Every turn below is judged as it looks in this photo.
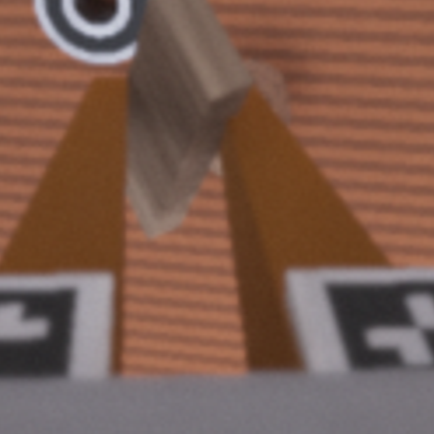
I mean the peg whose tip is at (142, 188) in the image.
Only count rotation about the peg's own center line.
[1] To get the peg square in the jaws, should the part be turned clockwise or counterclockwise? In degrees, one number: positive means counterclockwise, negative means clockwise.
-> -26
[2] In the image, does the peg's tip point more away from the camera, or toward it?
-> away
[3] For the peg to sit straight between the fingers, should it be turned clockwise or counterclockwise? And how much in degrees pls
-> 26° clockwise
